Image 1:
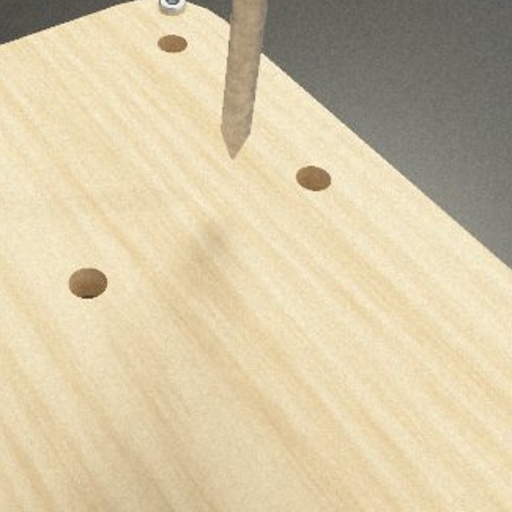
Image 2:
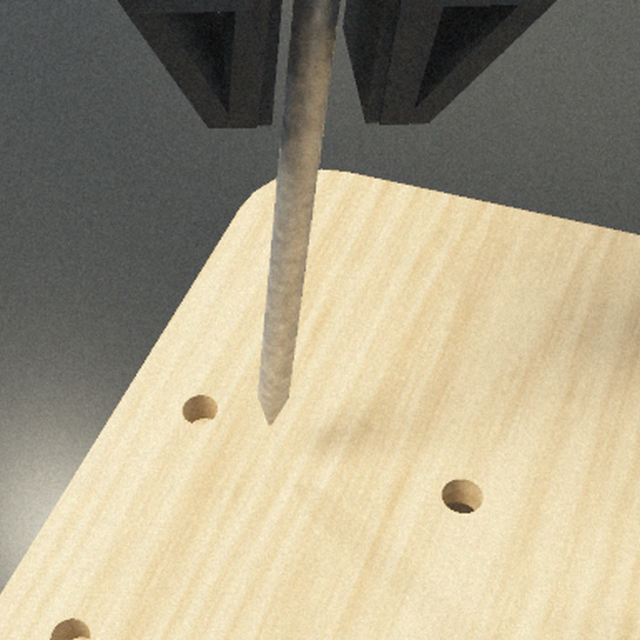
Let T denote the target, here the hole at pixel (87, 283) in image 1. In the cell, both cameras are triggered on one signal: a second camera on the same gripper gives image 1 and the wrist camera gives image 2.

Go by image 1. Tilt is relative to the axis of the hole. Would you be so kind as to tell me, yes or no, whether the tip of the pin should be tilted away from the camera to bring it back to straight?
No
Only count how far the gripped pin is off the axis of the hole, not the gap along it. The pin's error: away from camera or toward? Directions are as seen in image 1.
Away from the camera.
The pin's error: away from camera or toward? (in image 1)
Away from the camera.
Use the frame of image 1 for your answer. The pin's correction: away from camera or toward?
Toward the camera.
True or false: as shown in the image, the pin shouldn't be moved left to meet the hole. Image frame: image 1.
False
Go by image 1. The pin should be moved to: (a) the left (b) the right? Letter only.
a
